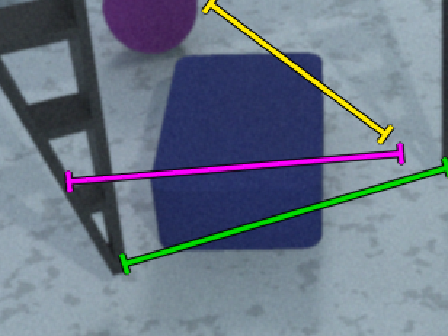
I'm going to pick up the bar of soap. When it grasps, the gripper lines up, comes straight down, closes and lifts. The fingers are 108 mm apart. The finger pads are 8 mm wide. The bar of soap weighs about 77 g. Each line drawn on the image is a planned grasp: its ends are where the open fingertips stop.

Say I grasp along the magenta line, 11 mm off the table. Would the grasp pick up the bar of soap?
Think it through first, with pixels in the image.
Open fingertips: (69, 181) and (400, 153)
Way in: clear.
The fingers overlap it by 13 mm from their tips.
Width at the pads: 52 mm
Once gripped, the pads press on it about 5° from head-on.
Weight: about 77 g
Center of mass: (244, 145), 11 mm horizontally from the middle of where it's gripped
The pads can hold that.
Answer: Yes.
